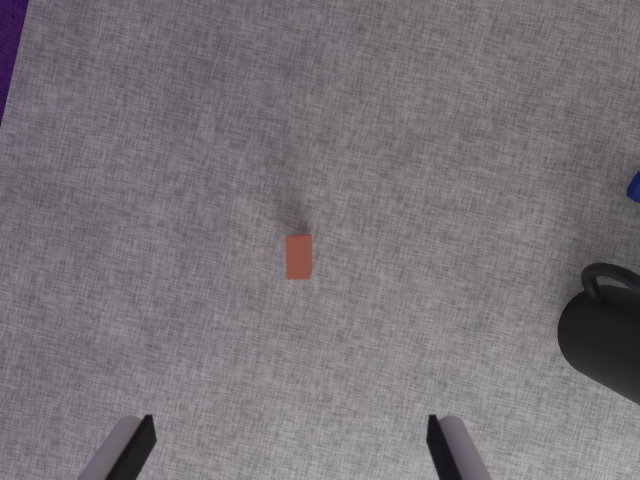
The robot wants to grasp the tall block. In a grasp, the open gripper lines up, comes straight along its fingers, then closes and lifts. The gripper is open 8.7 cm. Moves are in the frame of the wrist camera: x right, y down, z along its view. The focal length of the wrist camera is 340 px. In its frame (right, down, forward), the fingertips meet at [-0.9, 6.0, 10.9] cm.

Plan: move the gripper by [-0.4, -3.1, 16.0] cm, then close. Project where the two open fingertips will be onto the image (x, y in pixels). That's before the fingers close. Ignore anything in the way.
[248, 276] and [358, 276]

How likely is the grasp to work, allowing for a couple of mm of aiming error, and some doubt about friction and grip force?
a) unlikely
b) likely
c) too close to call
c

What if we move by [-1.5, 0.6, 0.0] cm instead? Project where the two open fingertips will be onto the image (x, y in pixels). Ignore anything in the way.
[110, 445] and [381, 445]

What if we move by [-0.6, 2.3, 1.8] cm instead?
[162, 462] and [395, 462]

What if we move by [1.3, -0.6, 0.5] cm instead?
[203, 400] and [462, 400]
